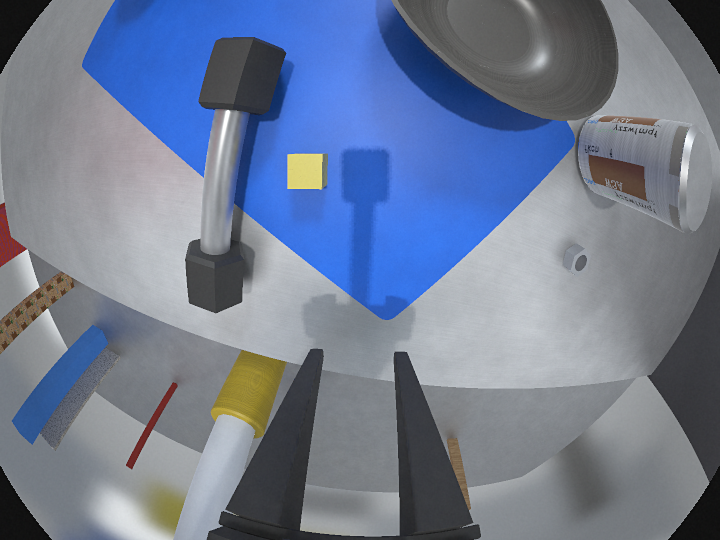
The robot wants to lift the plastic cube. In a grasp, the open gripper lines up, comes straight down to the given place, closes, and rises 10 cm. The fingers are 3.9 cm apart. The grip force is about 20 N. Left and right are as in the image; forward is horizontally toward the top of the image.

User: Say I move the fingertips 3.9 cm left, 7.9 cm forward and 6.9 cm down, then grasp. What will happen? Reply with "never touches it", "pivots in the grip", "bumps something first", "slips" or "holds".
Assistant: holds

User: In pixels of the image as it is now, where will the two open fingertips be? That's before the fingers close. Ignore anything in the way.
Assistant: [277, 188] and [333, 186]

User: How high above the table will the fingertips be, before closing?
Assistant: 1.1 cm
